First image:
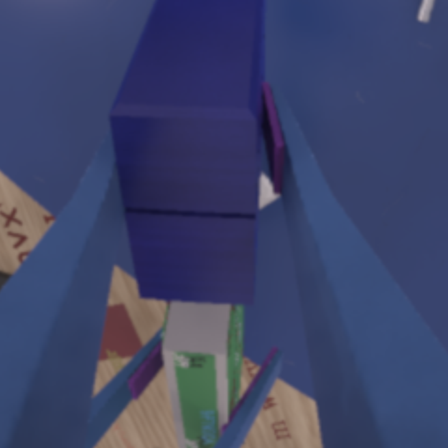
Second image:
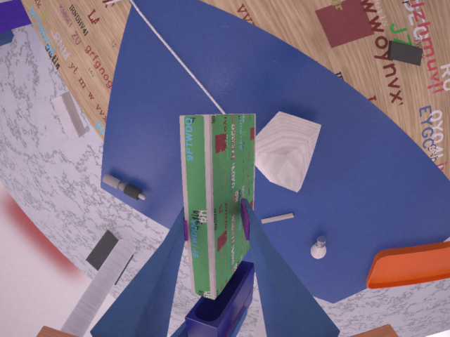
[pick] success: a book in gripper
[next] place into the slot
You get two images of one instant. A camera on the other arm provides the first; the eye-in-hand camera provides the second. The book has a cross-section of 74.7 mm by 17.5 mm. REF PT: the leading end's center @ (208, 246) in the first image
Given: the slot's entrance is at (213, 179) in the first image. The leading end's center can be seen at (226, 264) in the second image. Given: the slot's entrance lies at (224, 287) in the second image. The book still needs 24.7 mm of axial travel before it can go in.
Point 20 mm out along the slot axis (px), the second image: (224, 268)
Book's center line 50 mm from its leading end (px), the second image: (226, 201)
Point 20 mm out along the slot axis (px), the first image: (216, 232)
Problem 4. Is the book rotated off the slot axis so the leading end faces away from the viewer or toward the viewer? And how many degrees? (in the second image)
Away, 0.1°
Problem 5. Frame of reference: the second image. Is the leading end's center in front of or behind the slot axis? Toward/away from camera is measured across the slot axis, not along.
In front
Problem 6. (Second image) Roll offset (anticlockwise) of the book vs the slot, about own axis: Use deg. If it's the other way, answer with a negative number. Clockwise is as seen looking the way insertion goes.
0.0
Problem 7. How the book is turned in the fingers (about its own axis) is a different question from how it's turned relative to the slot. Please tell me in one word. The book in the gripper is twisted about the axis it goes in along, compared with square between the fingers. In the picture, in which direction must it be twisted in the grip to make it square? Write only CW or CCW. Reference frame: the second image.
CCW
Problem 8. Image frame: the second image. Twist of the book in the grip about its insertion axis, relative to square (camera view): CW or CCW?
CW
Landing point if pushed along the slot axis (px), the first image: (204, 182)
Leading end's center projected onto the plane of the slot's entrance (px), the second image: (226, 289)
